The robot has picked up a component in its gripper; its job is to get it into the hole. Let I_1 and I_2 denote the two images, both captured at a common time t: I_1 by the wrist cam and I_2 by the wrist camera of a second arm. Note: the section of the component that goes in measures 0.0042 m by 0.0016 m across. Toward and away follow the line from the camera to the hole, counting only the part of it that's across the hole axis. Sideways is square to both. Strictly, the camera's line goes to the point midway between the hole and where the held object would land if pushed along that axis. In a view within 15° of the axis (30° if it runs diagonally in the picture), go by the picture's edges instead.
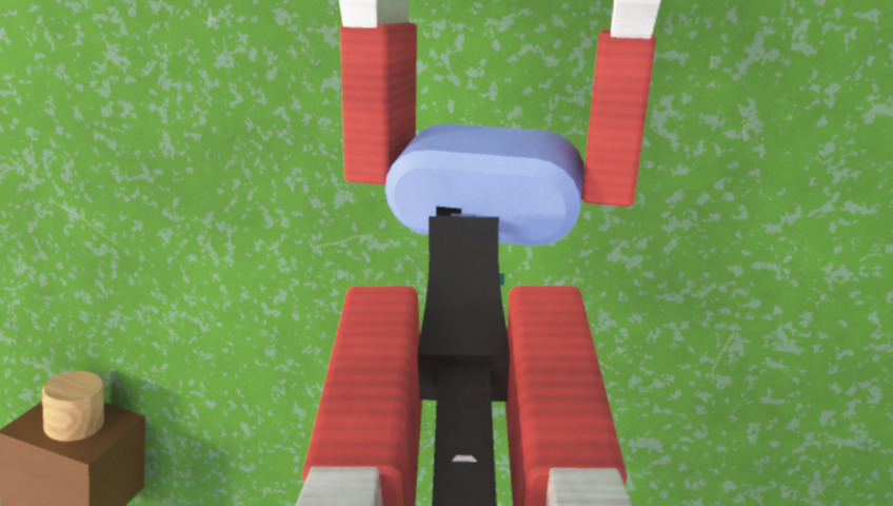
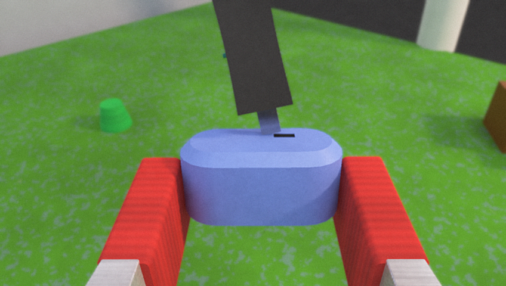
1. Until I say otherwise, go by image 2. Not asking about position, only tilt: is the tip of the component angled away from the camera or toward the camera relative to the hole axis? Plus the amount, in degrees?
toward, 3°

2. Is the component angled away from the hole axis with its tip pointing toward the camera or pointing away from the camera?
toward

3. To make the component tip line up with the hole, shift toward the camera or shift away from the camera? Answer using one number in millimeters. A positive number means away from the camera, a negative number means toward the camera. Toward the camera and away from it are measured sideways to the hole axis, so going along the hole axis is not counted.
-0.3

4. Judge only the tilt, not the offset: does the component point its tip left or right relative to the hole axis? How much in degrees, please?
right, 12°

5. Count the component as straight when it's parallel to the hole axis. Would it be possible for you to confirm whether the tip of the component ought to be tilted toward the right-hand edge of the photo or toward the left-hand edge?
It ought to be tilted toward the left-hand edge.

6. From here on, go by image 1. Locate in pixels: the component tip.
(463, 217)

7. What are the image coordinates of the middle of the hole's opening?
(448, 212)

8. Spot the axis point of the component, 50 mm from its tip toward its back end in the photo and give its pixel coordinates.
(463, 454)

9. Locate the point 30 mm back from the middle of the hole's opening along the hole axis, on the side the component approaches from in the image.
(398, 310)

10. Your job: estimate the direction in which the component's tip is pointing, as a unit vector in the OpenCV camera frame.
[0.02, -0.55, 0.83]

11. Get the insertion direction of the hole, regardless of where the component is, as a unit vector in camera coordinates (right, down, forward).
[0.23, -0.49, 0.84]

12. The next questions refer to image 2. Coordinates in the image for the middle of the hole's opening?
(284, 135)

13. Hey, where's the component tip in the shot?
(271, 132)

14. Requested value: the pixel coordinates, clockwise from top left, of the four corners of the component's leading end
(262, 132), (281, 129), (281, 131), (262, 135)

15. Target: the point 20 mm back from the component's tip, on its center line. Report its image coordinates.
(250, 38)

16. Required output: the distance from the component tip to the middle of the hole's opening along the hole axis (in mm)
0.6 mm

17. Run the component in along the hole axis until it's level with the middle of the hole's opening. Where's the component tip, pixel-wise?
(271, 134)

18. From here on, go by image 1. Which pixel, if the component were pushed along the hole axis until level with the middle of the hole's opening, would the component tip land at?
(463, 216)

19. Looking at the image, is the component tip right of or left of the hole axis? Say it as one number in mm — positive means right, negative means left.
+2.6
